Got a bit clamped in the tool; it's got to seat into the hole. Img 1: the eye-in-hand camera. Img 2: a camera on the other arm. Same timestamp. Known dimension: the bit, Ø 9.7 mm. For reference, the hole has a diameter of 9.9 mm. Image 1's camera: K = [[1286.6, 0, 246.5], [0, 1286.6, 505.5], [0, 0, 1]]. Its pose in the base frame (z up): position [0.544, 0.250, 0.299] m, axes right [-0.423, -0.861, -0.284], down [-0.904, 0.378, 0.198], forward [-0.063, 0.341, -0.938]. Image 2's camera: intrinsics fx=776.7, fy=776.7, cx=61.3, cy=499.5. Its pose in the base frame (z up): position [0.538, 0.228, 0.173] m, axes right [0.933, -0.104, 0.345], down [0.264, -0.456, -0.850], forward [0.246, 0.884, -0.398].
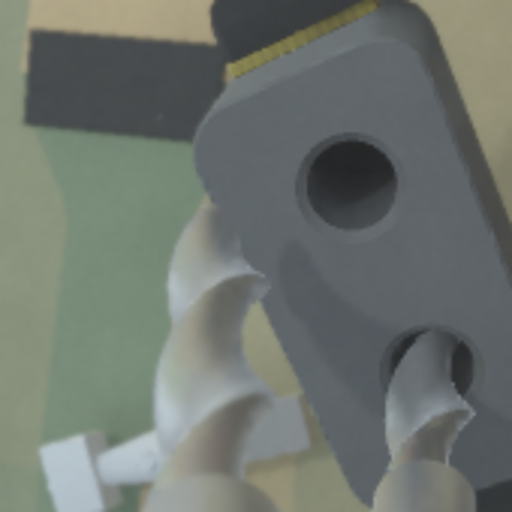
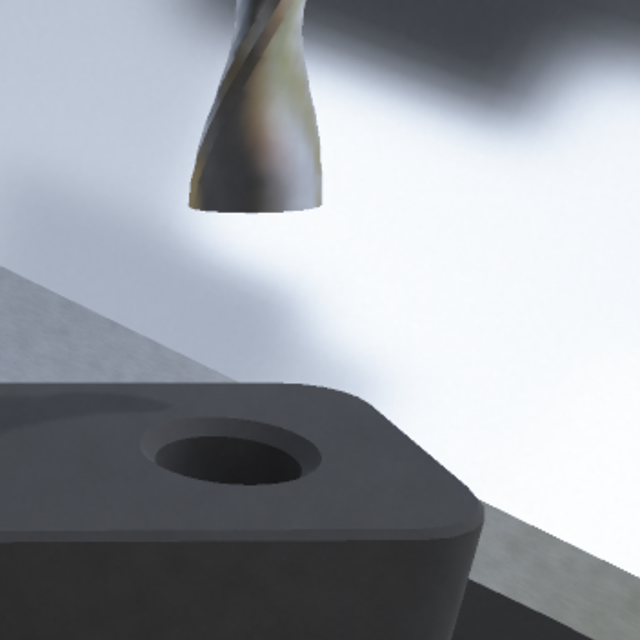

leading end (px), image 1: (220, 248)
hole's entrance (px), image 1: (351, 189)
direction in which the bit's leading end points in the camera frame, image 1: [-0.01, -0.51, 0.86]
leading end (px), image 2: (254, 205)
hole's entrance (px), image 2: (228, 447)
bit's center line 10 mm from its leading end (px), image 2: (266, 49)
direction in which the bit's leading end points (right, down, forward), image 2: [0.06, 0.83, 0.56]
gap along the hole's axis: 14.4 mm
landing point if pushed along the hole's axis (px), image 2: (233, 392)
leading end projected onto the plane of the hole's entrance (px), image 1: (241, 206)
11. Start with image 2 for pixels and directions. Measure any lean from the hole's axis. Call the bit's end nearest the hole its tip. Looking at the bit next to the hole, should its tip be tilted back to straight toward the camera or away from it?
Its tip should be tilted back toward the camera.
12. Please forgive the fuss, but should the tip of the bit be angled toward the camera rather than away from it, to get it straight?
Yes
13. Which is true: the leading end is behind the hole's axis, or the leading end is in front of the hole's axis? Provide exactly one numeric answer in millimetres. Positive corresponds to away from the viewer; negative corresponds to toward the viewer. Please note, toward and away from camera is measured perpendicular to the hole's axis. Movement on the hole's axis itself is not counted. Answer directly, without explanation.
+12.3
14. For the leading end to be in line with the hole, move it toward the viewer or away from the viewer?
toward
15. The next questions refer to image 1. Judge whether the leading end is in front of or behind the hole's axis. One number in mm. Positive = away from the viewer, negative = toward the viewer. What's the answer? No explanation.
+6.3
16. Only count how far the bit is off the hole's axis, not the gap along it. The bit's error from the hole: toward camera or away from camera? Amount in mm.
Away from camera, 6.3 mm.
